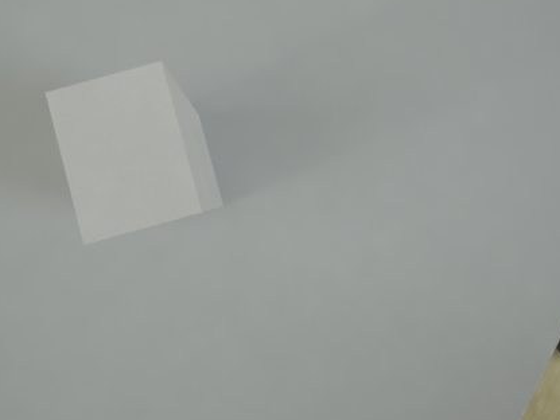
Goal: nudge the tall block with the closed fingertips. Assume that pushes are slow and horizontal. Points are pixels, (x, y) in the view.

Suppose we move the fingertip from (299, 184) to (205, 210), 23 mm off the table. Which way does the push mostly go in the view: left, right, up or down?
left

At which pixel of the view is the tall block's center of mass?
(155, 163)

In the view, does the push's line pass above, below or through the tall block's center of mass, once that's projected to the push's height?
Below it

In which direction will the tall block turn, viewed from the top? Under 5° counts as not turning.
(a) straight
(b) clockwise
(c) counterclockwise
b
